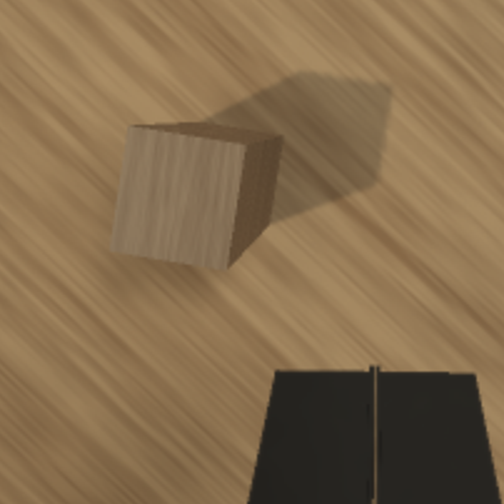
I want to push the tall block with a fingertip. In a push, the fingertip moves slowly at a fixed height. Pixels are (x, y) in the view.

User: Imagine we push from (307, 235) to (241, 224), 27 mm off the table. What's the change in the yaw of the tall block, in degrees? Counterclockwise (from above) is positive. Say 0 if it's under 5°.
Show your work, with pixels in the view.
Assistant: In the view, it goes mostly left.
The center of mass is at (210, 183). Projected to the push's height, it's at (220, 179).
The push's line passes below the center of mass.
Pushing left, below the center of mass, turns it clockwise.
Answer: -31
